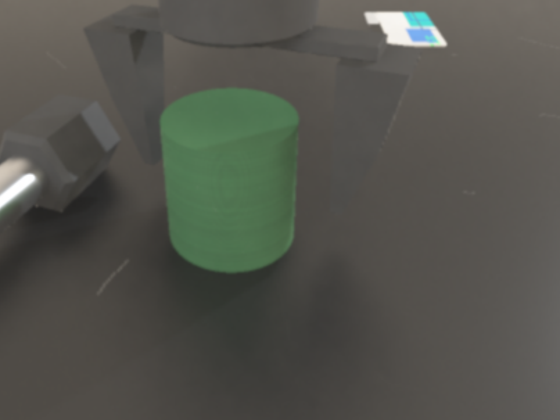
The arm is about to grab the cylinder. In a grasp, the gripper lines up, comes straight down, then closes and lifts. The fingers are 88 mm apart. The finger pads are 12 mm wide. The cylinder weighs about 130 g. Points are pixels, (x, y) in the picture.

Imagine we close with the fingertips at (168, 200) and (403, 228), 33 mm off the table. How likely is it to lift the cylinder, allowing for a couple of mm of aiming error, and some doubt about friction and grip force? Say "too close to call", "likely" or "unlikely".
unlikely
